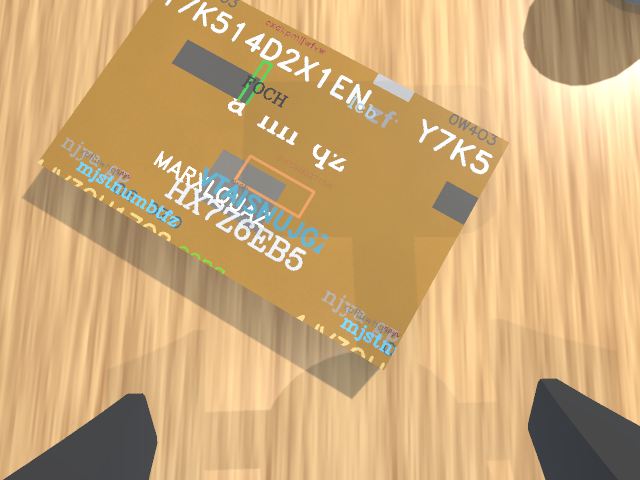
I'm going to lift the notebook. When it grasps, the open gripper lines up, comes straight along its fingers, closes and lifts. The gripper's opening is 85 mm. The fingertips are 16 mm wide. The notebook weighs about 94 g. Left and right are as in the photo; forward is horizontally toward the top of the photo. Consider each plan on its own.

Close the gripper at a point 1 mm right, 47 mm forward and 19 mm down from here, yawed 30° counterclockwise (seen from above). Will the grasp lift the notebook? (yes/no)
no

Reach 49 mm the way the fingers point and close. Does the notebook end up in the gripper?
No
